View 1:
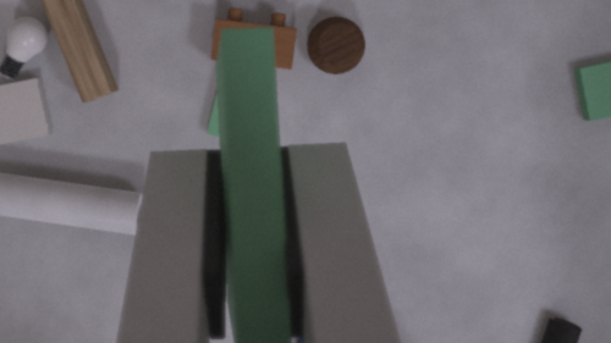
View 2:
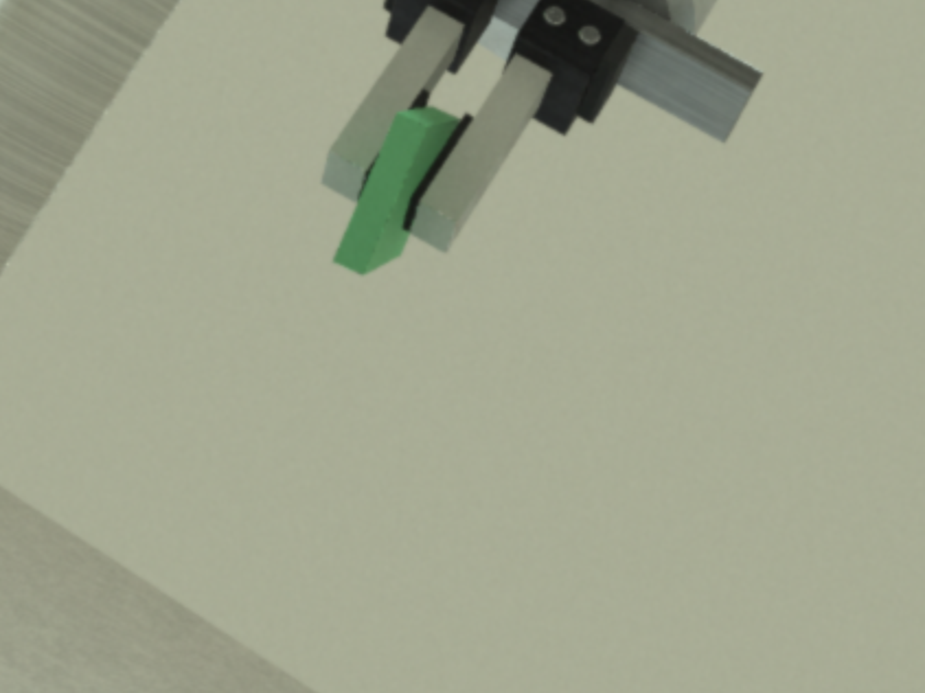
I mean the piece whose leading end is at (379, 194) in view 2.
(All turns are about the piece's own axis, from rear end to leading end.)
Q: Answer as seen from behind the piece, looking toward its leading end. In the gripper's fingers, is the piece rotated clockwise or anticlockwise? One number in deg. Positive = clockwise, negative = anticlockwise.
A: 5

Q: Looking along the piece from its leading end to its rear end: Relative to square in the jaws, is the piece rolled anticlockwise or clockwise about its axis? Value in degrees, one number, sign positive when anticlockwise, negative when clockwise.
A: 5

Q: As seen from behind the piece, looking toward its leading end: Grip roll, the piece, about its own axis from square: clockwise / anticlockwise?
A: Clockwise
